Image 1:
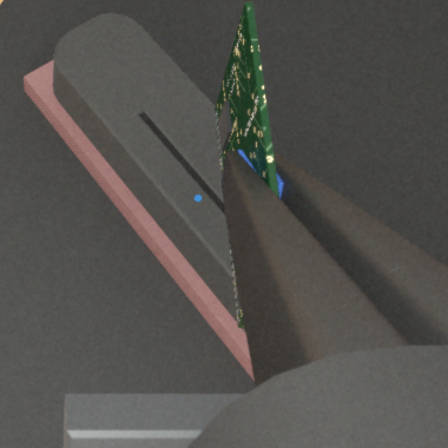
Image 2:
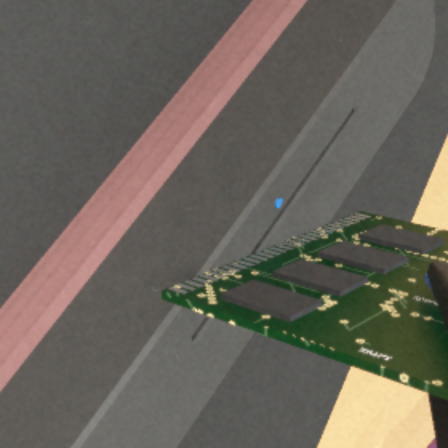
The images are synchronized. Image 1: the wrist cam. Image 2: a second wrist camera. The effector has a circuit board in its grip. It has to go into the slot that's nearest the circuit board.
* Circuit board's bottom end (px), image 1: (228,212)
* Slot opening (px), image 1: (209,190)
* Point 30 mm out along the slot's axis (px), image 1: (239,141)
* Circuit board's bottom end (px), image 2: (272,249)
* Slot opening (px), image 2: (281,217)
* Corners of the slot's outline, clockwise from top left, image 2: (354,108), (355,115), (198,338), (196,333)
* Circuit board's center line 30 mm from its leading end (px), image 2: (415,288)
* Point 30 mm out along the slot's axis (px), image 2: (423,267)
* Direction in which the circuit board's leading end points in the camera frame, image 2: [-0.73, -0.26, 0.63]
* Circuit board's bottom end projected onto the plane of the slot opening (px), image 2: (256,243)
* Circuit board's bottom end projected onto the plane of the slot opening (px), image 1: (225,217)

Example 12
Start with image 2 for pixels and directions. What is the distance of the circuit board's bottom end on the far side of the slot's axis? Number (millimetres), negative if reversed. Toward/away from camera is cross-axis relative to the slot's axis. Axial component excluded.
-6.1

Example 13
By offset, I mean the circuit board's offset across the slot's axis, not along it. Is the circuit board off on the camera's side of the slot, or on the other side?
the camera's side

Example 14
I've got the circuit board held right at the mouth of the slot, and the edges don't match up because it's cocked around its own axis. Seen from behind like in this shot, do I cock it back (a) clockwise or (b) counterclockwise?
b

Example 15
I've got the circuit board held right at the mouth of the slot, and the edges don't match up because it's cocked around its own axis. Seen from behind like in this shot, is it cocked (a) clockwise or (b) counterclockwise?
a

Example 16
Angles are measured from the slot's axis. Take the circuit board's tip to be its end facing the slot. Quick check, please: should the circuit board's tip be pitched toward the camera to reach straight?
Yes

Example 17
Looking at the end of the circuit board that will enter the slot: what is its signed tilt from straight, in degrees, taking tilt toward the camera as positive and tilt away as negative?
-9°

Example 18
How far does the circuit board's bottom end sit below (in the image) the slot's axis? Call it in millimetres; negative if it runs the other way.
6.5

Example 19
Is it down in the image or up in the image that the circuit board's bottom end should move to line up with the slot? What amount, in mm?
Up, 6.5 mm
